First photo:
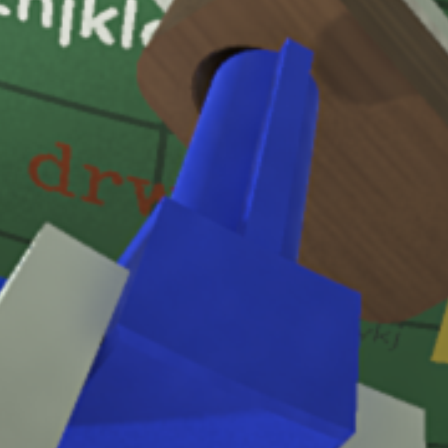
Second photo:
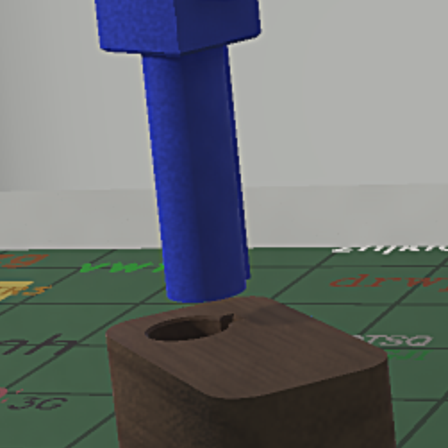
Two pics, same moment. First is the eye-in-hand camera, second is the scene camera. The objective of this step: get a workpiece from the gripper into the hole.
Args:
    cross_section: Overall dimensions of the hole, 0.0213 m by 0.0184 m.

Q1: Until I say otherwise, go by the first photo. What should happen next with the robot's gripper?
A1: Turn the workpiece 21° clockwise, as seen from its back end. Shift the workpiece 3.2 mm to the left and 4.5 mm further from the camera. Then slide it straight in.
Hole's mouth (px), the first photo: [246, 93]
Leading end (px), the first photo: [265, 97]
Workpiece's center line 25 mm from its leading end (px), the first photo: [246, 174]
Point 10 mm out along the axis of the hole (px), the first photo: [238, 119]
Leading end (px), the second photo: [206, 291]
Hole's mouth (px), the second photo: [188, 328]
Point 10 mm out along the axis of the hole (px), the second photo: [183, 285]
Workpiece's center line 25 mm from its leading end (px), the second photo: [195, 184]
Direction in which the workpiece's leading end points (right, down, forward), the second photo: [0.08, 0.98, 0.19]
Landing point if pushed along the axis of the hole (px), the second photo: [210, 322]
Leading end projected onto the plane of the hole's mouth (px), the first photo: [270, 78]
